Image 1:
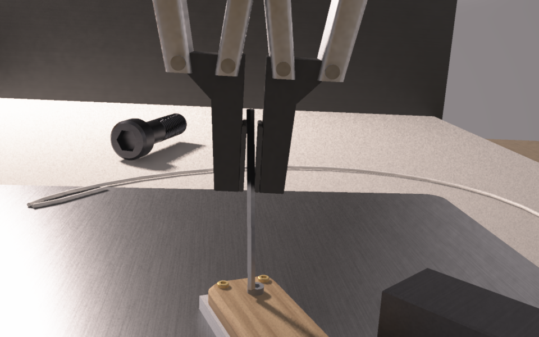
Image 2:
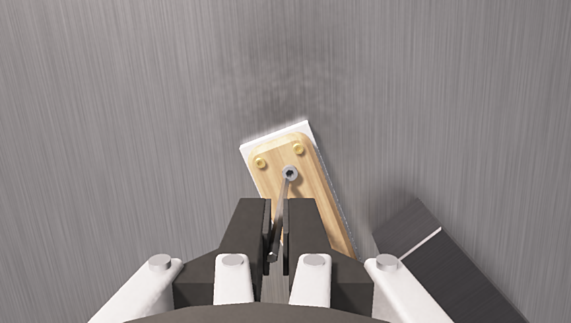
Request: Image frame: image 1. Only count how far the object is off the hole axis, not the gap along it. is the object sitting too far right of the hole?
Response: no

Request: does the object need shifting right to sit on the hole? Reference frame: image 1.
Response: yes

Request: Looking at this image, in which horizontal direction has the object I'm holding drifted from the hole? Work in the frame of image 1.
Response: To the left.

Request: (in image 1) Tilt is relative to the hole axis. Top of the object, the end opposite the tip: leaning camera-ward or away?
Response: Away

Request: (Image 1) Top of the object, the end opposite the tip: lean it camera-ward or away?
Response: Camera-ward

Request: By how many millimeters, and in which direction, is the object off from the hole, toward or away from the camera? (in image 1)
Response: 3.0 mm toward the camera

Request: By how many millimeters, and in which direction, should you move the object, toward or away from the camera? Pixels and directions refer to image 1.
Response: 3.0 mm away from the camera

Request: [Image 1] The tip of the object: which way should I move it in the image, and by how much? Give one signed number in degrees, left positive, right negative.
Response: 3°
